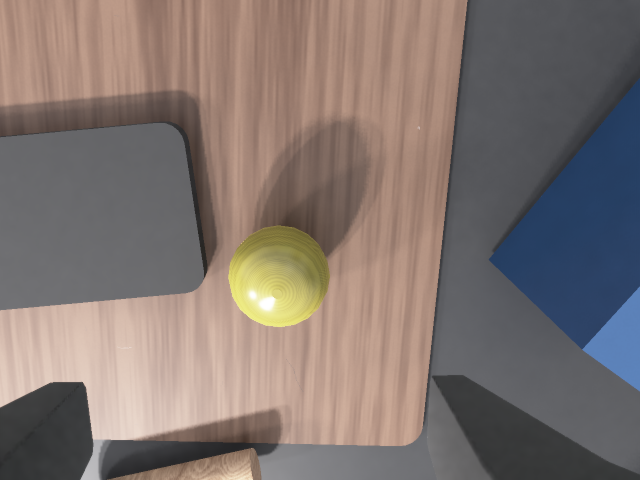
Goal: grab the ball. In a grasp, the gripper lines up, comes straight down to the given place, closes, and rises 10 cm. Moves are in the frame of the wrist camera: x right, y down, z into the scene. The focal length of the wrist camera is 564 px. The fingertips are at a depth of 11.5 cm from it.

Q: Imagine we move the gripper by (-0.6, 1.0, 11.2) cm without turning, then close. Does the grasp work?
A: No.
